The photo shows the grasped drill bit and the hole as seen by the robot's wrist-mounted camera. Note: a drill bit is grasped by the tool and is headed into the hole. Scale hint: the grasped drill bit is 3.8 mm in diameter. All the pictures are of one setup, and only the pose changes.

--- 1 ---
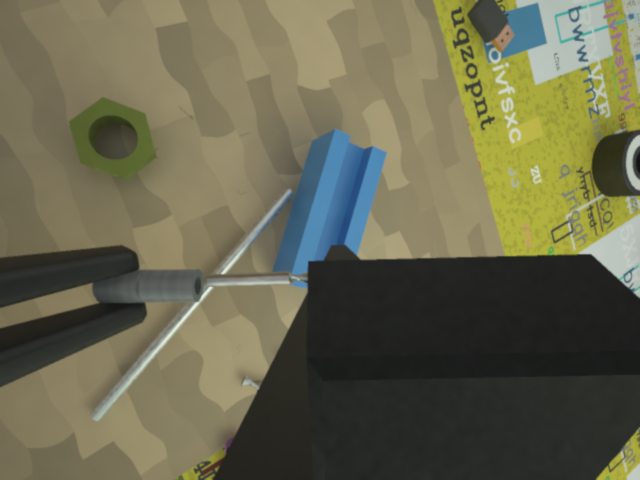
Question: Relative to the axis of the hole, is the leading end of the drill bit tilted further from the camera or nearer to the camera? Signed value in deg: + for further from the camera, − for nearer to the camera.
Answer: +7
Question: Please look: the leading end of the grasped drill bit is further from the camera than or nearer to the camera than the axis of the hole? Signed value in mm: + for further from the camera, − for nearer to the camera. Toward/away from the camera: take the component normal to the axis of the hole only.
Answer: +1.8
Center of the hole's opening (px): (197, 285)

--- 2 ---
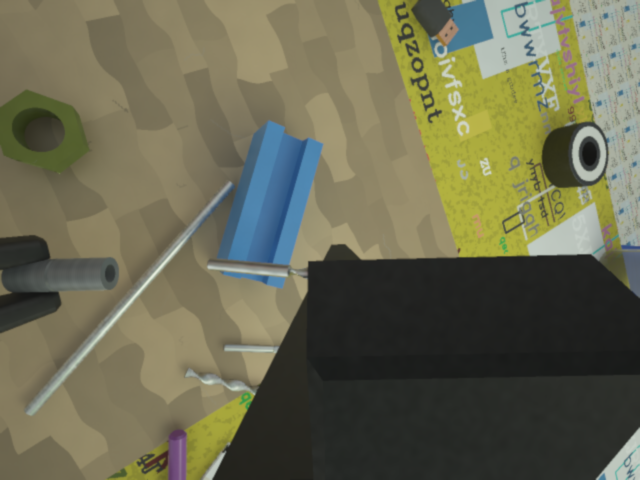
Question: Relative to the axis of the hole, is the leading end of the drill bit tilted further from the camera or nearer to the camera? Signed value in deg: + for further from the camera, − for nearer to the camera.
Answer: +10
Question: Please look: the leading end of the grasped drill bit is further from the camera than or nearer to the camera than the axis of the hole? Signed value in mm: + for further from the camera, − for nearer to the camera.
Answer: +3.1
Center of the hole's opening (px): (110, 273)

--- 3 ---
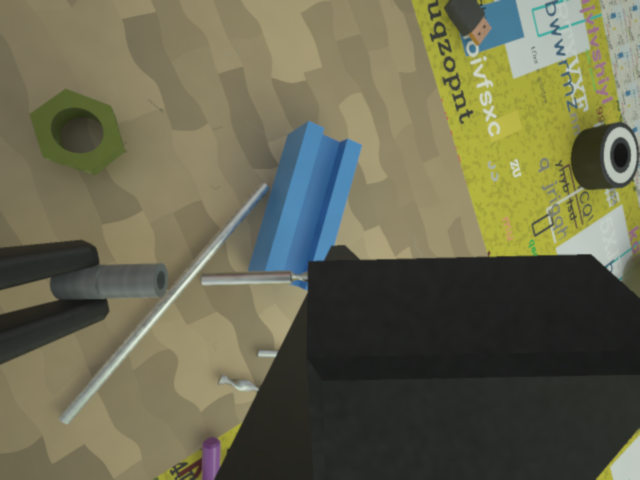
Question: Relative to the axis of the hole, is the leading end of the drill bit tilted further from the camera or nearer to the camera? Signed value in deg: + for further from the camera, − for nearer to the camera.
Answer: 0
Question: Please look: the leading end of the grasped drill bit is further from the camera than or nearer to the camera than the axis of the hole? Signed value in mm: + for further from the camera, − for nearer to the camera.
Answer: 0.0
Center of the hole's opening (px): (161, 280)
